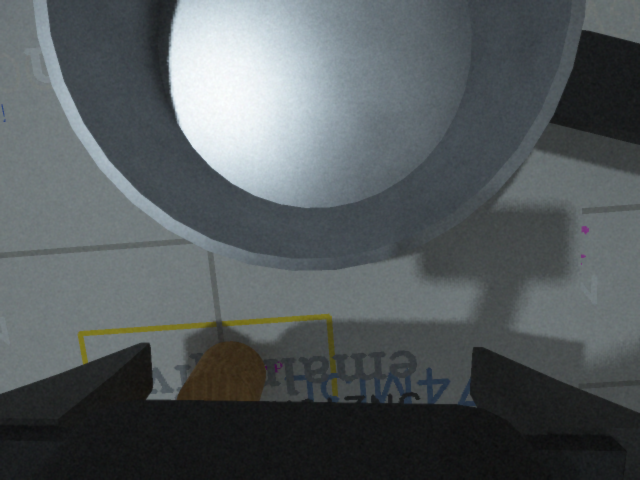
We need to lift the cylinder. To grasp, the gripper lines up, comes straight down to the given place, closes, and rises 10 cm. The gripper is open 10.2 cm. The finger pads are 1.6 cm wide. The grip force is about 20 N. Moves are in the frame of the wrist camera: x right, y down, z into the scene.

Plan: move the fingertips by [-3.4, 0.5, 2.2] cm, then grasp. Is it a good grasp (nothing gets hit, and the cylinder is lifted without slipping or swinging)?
No.

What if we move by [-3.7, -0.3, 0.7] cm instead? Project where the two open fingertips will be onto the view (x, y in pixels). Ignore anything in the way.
[49, 349] and [351, 353]

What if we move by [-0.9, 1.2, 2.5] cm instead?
[153, 377] and [425, 381]

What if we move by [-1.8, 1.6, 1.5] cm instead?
[116, 400] and [405, 404]

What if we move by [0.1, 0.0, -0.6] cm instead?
[146, 371] and [480, 376]

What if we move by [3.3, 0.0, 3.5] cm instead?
[267, 341] and [526, 344]

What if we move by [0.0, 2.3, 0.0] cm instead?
[151, 437] and [471, 442]
